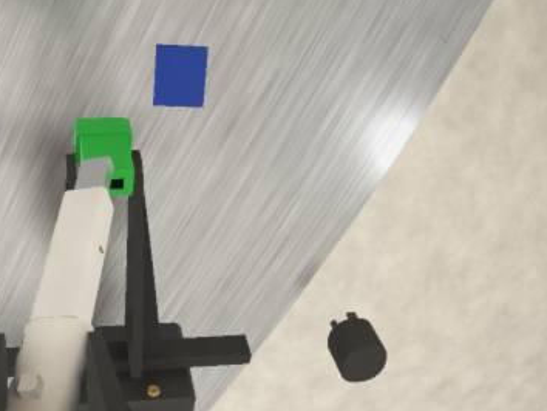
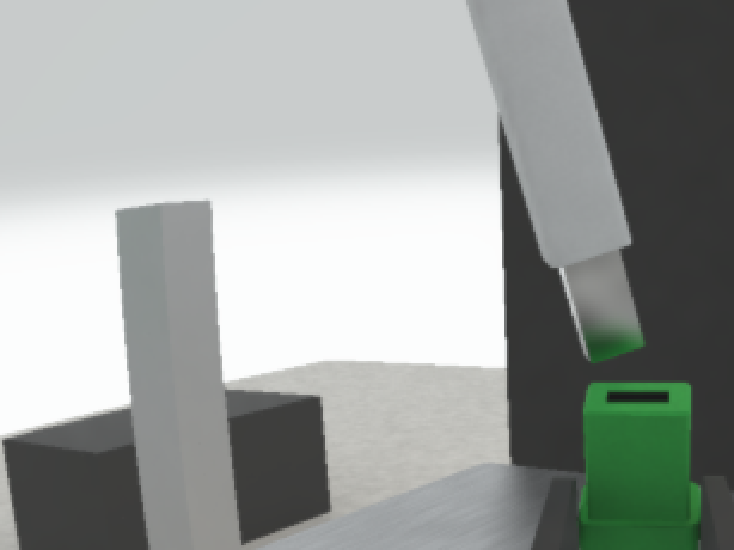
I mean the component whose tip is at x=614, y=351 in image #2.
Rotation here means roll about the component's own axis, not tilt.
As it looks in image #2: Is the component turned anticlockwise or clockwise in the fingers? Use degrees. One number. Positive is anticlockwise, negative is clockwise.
20

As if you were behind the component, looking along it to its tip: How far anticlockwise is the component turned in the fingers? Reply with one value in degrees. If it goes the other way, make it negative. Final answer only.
20
